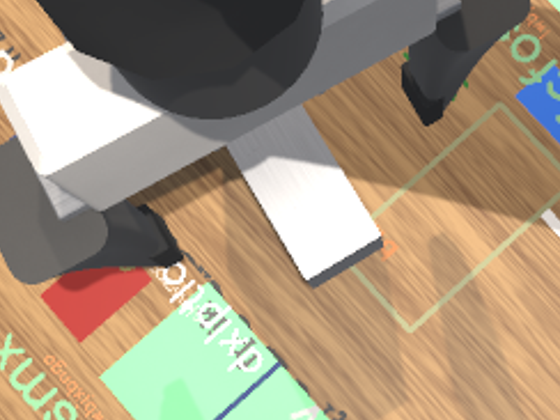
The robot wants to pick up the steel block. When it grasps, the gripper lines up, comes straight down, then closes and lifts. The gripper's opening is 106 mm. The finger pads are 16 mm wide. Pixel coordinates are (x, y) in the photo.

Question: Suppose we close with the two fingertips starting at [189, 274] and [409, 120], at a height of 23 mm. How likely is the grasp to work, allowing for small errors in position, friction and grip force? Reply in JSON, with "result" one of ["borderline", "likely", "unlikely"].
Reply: {"result": "likely"}
